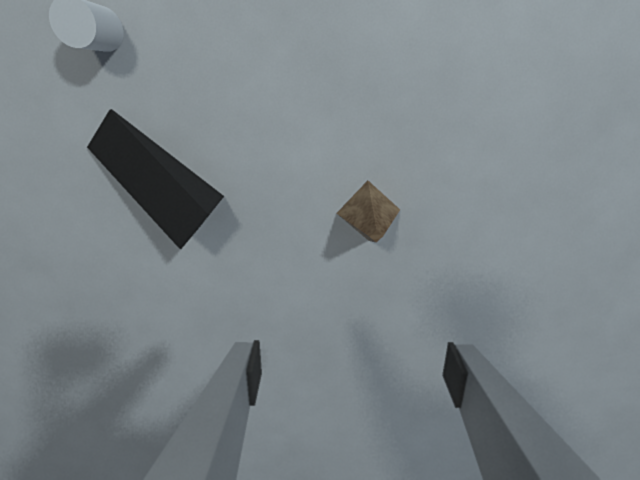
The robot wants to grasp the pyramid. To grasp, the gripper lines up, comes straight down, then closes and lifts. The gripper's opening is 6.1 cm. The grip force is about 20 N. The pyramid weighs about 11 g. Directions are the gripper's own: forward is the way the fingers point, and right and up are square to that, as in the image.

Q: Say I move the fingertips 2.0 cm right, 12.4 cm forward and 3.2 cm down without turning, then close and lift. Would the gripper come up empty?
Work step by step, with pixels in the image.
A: Open fingertips: (322, 268) and (413, 269)
Their height above the table: 2.6 cm
Way in: clear.
Between the pads: nothing. They close 1.3 cm to the side of it.
Answer: Yes

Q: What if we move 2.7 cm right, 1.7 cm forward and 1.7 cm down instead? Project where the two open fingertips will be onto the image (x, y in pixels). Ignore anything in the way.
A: (339, 363) and (494, 364)

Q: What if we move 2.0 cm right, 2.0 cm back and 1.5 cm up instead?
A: (320, 364) and (549, 367)

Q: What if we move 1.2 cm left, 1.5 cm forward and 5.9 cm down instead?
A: (247, 442) and (388, 444)

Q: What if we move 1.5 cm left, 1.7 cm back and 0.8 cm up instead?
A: (198, 374) and (413, 377)
